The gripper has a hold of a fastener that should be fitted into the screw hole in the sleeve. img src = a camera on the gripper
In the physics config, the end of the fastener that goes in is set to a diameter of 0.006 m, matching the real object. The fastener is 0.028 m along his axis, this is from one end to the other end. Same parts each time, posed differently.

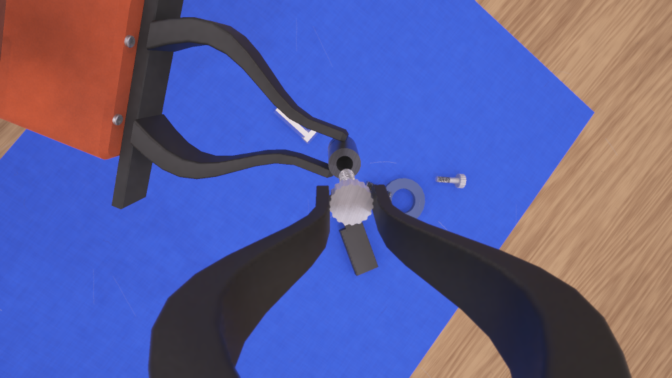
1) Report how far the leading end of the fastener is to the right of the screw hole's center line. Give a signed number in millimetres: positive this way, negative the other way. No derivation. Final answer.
-0.1
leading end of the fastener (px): (346, 175)
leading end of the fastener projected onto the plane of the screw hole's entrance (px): (344, 164)
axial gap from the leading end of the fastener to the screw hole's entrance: 14.2 mm

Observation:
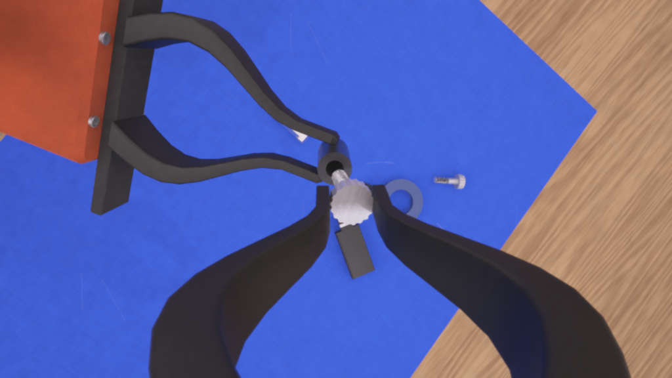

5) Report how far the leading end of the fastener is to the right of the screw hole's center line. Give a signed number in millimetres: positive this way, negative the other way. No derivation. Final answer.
1.4
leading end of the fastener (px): (339, 176)
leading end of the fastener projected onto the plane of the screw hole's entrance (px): (338, 173)
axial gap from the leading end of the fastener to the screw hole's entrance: 3.9 mm

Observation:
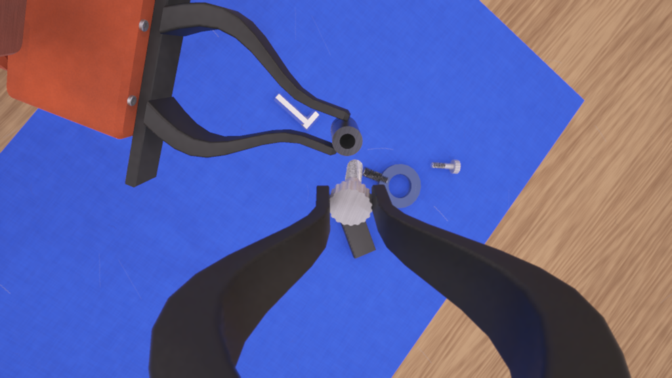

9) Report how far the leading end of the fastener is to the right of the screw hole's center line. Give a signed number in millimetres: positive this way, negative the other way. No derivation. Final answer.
0.4
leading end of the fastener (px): (355, 166)
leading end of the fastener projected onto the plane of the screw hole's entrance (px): (349, 145)
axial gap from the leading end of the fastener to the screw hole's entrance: 29.0 mm

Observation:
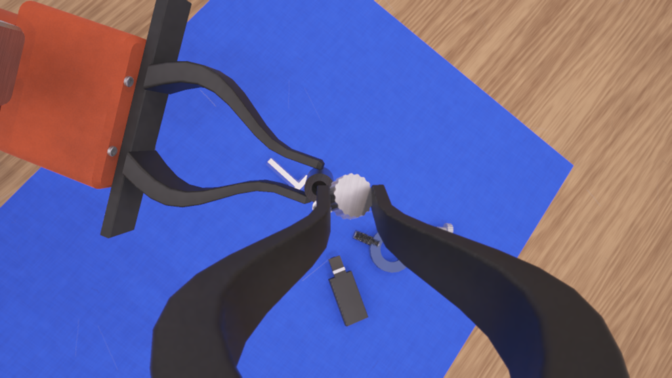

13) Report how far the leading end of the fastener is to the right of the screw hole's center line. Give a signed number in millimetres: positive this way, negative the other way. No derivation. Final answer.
0.2
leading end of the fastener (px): (319, 207)
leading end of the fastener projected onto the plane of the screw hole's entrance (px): (319, 192)

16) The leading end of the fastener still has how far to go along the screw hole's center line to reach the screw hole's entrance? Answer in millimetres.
Can't tell exactly when looking along the axis: probably 20 to 39 mm. A look from the side would settle it.

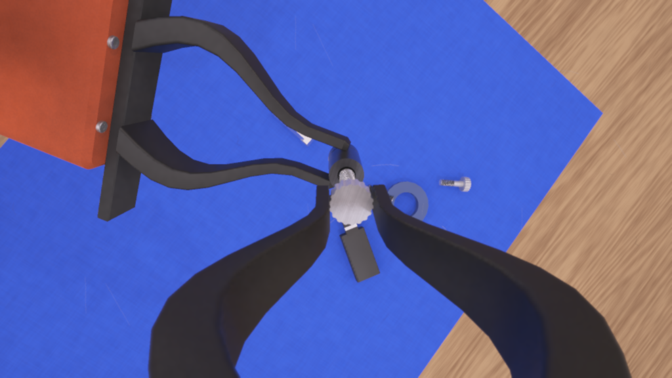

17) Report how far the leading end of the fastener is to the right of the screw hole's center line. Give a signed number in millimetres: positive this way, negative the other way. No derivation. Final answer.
0.0
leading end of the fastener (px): (346, 175)
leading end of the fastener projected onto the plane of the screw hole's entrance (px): (346, 175)
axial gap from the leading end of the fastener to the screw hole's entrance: 0.5 mm

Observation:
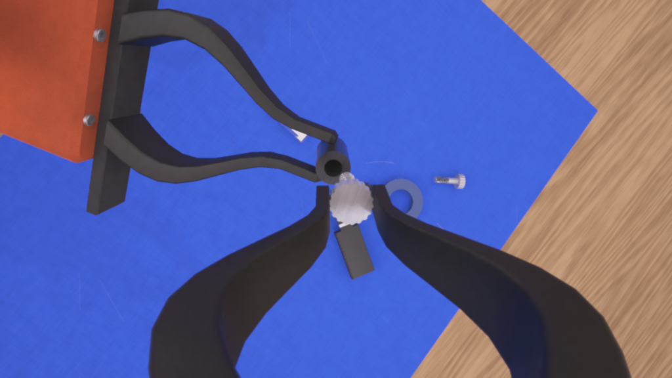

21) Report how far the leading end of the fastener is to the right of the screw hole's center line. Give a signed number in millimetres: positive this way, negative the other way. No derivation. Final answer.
4.6
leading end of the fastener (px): (346, 179)
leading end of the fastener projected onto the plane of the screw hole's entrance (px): (346, 177)
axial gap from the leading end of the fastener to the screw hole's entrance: 1.9 mm

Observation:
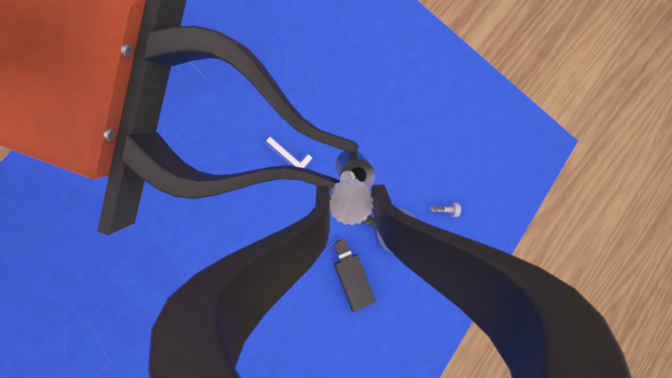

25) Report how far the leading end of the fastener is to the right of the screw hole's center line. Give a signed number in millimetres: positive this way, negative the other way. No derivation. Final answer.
-4.2
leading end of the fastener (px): (347, 177)
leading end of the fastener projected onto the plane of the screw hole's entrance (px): (347, 176)
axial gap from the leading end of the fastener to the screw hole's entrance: 2.1 mm
